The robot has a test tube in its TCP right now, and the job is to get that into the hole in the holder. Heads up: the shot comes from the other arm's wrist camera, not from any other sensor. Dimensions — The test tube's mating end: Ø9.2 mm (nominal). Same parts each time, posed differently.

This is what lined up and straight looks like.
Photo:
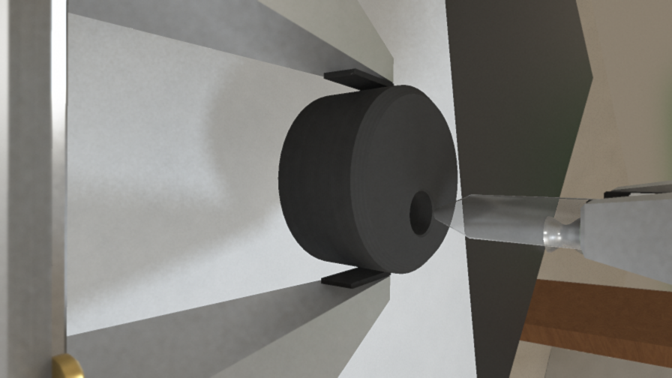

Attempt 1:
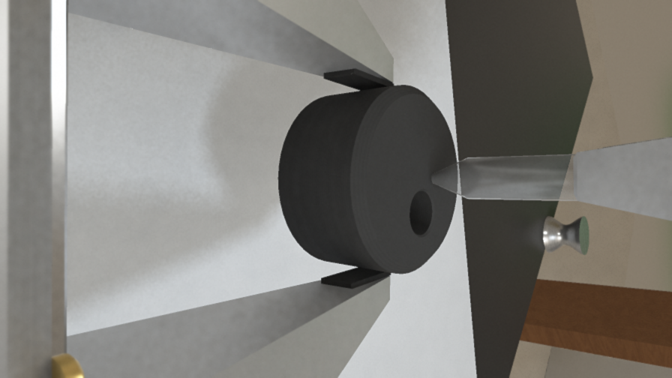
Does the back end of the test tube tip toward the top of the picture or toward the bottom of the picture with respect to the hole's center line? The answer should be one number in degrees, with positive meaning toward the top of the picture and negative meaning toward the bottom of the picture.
+1
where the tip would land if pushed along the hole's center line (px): (432, 178)
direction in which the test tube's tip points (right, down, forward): [-0.82, 0.00, 0.58]

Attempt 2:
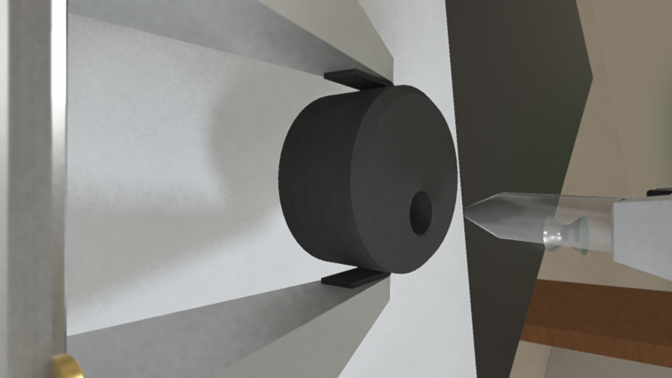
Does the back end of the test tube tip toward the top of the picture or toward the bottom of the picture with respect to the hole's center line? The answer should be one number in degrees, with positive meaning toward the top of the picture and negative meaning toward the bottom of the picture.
-1
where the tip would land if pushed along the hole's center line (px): (425, 209)
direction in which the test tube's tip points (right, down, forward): [-0.65, -0.03, 0.76]

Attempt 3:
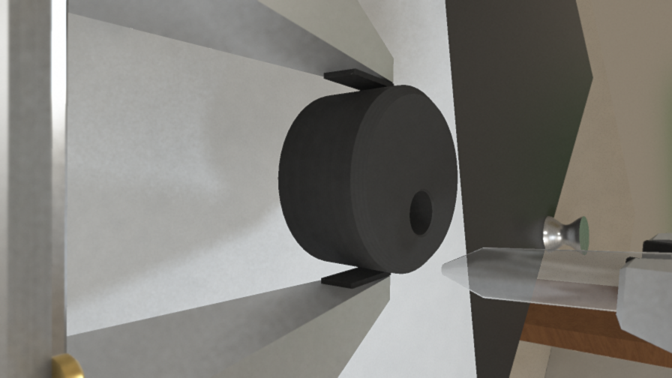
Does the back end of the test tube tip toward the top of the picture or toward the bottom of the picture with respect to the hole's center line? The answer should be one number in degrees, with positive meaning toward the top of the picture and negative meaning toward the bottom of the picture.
+5
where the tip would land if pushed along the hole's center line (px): (398, 262)
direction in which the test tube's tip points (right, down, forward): [-0.76, 0.06, 0.65]

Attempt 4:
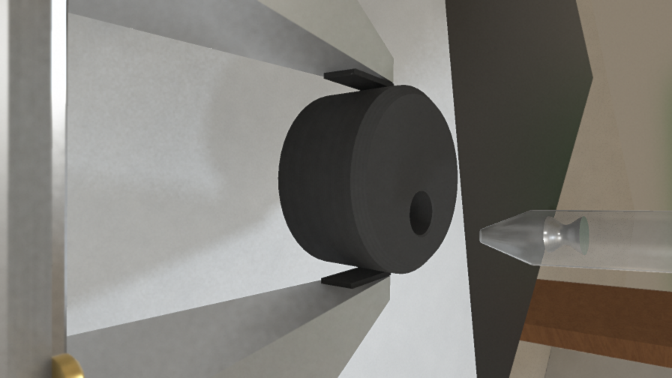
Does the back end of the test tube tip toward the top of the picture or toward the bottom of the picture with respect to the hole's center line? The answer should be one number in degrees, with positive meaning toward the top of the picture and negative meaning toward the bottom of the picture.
+4
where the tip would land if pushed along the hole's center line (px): (387, 226)
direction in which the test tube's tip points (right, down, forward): [-0.89, 0.02, 0.46]
